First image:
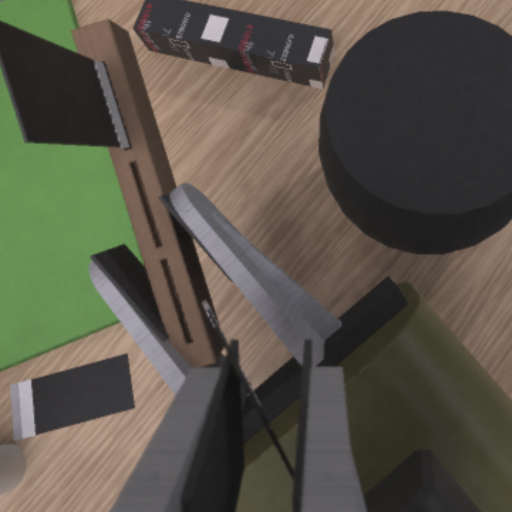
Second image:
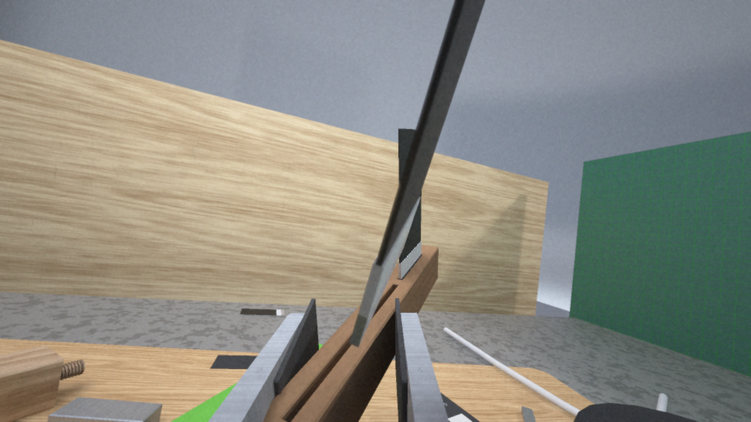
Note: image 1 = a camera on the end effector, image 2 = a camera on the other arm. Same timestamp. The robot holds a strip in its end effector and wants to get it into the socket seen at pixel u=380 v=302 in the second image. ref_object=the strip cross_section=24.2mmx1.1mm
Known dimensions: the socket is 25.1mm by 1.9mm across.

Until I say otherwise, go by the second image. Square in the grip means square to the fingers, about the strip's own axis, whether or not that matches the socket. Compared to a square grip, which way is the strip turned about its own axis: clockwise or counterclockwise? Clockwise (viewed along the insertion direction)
counterclockwise
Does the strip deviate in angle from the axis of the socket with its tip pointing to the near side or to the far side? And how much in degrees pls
8° to the far side
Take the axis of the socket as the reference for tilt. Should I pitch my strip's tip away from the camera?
No.
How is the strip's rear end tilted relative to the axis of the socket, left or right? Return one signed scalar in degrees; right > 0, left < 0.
16
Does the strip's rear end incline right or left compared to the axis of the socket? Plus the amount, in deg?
16° right
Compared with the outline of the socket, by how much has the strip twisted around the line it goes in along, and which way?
Anticlockwise, 10°.
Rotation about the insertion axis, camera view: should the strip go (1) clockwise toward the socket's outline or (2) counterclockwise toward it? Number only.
1
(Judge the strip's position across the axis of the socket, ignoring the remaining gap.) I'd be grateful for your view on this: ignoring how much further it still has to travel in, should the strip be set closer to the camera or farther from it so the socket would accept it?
farther
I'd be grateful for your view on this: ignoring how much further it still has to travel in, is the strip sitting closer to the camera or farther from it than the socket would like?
closer
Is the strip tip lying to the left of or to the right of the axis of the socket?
right
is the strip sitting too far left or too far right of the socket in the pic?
too far right
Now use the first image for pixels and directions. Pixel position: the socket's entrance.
(145, 204)
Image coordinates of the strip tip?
(227, 347)
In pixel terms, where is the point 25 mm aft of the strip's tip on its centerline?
(244, 380)
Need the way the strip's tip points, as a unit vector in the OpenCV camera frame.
[-0.29, 0.03, 0.96]
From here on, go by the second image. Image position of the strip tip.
(383, 282)
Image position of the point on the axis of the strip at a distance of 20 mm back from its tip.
(428, 144)
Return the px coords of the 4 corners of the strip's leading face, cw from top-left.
(397, 246), (403, 248), (358, 347), (349, 343)
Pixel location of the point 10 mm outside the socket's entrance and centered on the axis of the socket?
(379, 273)
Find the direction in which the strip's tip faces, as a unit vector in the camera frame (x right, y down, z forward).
[-0.25, 0.89, 0.38]
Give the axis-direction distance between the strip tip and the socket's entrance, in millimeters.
29.2
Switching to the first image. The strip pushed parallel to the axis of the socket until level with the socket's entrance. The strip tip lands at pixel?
(246, 311)
